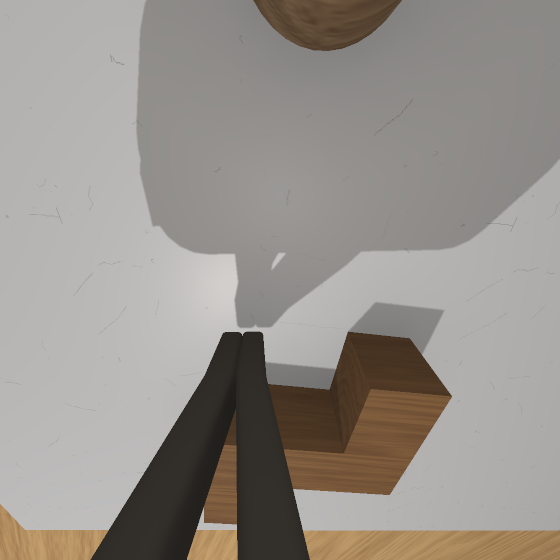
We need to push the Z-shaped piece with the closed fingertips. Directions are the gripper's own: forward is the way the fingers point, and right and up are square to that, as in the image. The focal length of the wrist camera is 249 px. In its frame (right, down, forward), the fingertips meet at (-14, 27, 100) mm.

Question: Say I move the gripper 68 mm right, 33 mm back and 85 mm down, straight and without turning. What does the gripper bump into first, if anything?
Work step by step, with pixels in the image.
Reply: Path of the gripper's tip: (244, 347) to (404, 541)
Height above the table: 14 mm to 44 mm
After 40 mm, a finger hits the Z-shaped piece at (289, 449).
Answer: The Z-shaped piece
